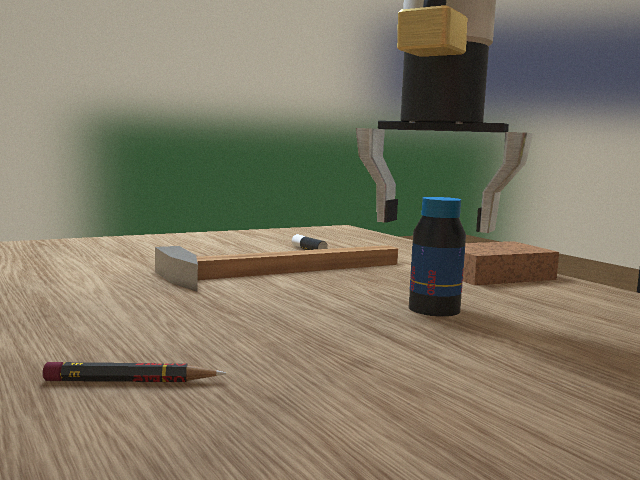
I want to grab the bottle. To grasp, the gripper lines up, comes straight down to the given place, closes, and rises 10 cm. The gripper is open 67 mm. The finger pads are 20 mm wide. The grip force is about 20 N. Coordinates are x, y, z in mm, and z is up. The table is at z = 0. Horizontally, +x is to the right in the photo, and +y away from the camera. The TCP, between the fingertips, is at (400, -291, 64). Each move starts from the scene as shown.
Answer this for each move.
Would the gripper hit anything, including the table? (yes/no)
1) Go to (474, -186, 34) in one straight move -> no
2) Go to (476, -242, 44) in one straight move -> no
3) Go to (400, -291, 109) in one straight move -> no
